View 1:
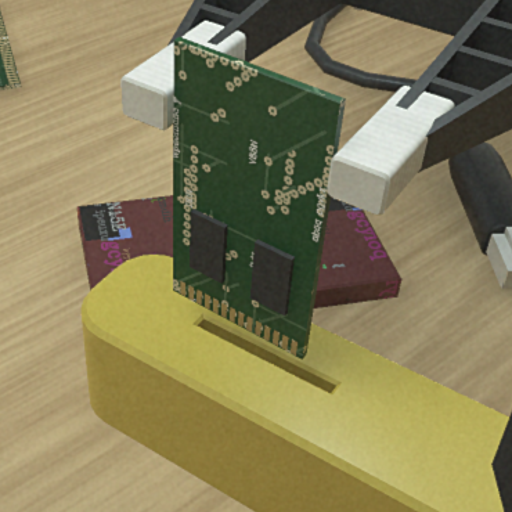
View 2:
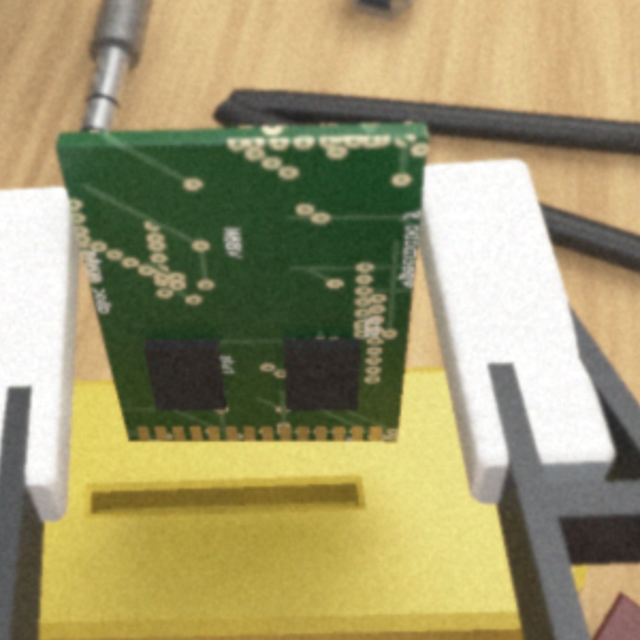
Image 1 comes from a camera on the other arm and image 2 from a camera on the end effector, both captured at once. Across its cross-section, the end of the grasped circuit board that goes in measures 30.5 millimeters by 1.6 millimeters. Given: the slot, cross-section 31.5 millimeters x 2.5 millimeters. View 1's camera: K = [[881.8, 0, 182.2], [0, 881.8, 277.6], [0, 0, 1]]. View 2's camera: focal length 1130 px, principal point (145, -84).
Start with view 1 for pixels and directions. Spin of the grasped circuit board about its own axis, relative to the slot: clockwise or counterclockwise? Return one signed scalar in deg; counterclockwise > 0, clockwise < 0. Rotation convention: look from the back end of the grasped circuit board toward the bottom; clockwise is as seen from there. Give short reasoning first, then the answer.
Across its bottom, its midline runs from (175, 289) to (304, 357)
Matched to the slot, that would run from (173, 290) to (305, 356)
So it's rolled about 2° clockwise
Answer: -2
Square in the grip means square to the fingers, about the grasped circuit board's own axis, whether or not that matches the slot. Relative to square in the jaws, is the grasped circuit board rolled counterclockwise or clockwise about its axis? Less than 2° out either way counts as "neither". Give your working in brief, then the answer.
Across its bottom, its midline runs from (175, 289) to (304, 357)
Square in the fingers, that would run from (173, 291) to (306, 355)
So it's rolled about 3° clockwise
Answer: clockwise
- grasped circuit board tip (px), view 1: (237, 322)
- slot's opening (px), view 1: (264, 352)
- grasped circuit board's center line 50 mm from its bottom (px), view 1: (253, 99)
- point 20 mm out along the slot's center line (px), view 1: (272, 279)
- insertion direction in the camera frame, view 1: [-0.01, 0.73, 0.68]
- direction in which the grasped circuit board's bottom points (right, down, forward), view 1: [-0.01, 0.73, 0.68]
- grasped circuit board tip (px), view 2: (261, 435)
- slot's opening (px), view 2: (222, 496)
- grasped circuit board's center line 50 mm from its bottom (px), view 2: (241, 174)
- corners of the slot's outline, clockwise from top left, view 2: (90, 489), (356, 480), (359, 503), (89, 511)
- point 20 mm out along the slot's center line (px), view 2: (212, 418)
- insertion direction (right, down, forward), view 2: [0.10, 0.75, 0.66]
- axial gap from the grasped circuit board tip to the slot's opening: 8.4 mm
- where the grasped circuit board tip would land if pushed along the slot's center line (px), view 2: (263, 466)
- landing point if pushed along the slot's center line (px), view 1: (235, 351)
